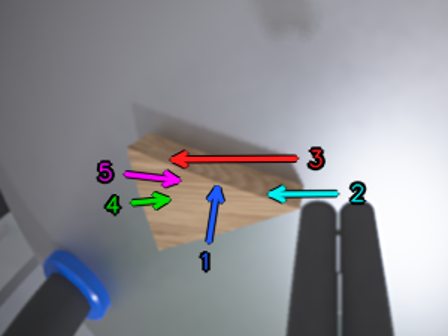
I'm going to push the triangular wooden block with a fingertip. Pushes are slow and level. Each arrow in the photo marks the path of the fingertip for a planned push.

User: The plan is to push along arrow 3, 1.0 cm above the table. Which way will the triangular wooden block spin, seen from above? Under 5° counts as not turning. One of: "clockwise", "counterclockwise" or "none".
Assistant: counterclockwise
